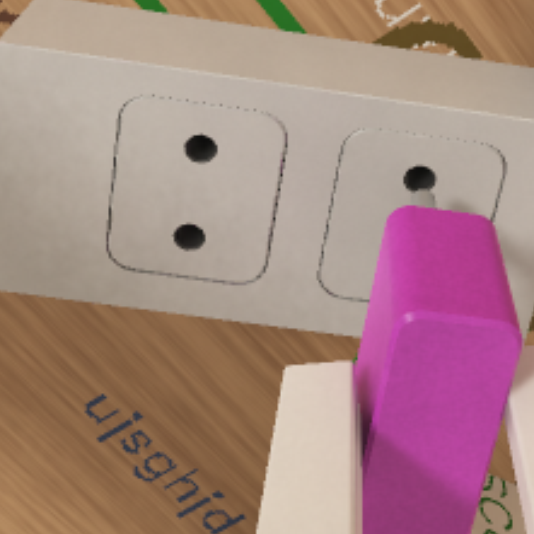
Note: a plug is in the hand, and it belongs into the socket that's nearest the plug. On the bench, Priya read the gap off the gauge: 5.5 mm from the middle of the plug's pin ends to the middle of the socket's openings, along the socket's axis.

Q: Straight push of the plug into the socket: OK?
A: Yes. It's lined up and straight, so slide it straight in.
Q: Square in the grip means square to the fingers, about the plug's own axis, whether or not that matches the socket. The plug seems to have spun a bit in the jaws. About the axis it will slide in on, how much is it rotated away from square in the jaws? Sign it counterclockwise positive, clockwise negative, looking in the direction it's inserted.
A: -15.1°
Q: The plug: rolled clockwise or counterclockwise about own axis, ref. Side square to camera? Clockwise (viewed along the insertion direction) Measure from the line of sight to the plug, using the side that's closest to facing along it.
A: clockwise
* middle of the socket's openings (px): [410, 223]
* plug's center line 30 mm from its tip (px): [426, 385]
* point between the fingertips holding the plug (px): [428, 385]
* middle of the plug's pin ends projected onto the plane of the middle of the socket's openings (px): [410, 222]
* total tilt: 0.0°
